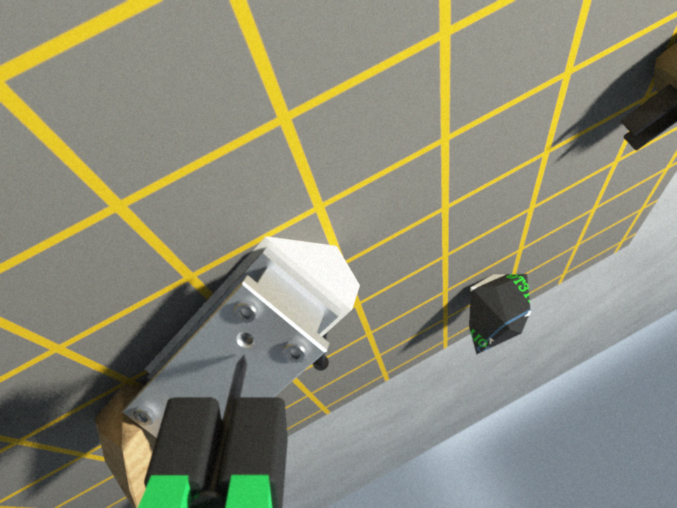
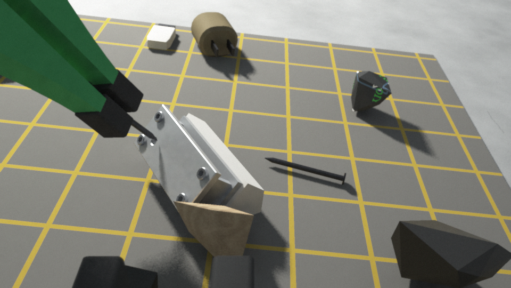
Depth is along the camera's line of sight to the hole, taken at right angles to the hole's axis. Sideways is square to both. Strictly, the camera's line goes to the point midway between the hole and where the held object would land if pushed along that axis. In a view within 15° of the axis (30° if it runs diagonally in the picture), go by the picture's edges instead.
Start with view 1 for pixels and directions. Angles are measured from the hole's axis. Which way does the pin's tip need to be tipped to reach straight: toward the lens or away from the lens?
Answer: Toward the lens, by 5°.
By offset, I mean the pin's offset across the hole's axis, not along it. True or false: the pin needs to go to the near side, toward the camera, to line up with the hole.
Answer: True
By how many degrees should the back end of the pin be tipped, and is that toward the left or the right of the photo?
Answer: 10°, toward the left.
